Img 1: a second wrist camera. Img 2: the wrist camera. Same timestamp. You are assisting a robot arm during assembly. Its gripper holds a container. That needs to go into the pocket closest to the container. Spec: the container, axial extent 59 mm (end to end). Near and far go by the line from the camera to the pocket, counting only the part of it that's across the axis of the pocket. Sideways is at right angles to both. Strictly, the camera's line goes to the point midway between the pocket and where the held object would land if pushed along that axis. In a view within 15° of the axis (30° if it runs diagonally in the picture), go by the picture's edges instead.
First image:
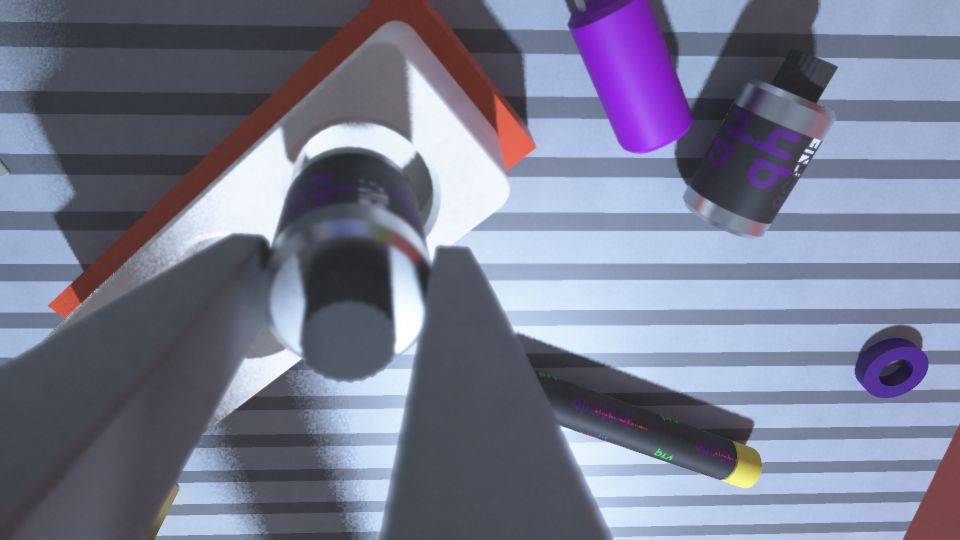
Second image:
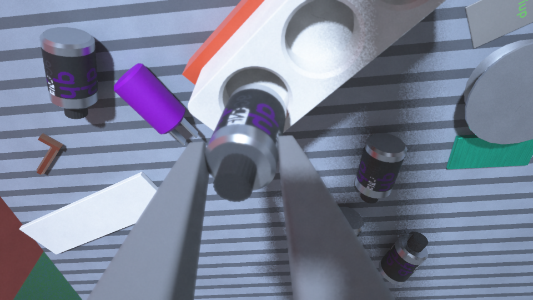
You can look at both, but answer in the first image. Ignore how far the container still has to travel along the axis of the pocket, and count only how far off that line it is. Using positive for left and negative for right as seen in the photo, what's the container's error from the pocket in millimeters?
+1.1 mm
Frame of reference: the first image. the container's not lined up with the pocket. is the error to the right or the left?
to the left
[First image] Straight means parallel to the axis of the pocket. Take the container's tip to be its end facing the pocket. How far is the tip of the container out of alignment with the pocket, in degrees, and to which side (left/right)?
7 degrees, left
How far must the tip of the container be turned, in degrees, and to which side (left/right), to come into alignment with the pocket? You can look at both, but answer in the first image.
7 degrees, right
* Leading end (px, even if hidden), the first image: (352, 206)
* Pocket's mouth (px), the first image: (361, 195)
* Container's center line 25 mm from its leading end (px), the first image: (351, 250)
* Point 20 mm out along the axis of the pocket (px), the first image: (350, 226)
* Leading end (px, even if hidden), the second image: (257, 108)
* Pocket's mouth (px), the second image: (255, 101)
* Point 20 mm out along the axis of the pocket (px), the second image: (254, 121)
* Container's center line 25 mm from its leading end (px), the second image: (248, 136)
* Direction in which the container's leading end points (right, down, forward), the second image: [0.14, -0.61, 0.78]
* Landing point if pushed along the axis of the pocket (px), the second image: (257, 101)
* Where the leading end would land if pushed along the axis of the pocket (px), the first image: (357, 194)
